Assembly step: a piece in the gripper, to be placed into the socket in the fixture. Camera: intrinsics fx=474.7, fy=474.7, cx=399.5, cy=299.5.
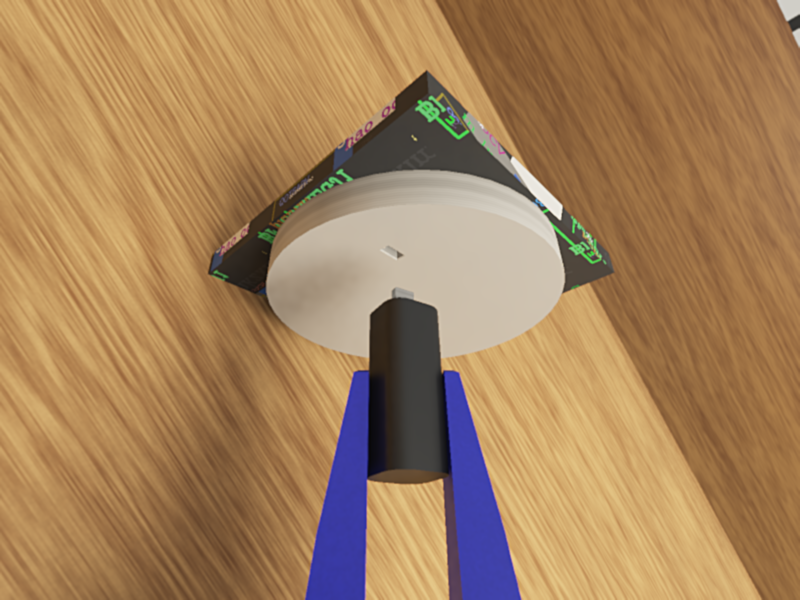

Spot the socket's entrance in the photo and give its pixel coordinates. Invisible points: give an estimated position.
(392, 252)

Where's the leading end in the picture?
(402, 291)

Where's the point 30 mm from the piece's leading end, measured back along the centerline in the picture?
(406, 427)

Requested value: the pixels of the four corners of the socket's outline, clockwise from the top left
(381, 250), (388, 245), (404, 255), (397, 259)

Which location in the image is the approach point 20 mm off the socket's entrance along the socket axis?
(393, 328)

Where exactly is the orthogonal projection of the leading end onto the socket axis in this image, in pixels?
(393, 296)

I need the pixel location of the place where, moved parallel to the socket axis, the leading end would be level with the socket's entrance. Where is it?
(401, 247)

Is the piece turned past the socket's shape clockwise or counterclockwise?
counterclockwise

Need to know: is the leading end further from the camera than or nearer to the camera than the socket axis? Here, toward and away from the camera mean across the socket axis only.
Nearer

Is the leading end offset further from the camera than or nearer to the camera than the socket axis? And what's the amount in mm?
Nearer, 2.1 mm

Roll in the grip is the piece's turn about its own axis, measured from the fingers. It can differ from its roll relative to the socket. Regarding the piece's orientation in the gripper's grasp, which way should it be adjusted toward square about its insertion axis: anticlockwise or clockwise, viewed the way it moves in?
Anticlockwise

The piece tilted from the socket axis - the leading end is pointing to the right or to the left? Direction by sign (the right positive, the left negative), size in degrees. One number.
0.0

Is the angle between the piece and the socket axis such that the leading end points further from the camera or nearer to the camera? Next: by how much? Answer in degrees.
0.0°

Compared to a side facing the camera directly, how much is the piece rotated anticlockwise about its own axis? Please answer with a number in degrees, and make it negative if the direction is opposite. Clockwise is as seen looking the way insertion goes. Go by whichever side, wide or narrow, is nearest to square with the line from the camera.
-33.3
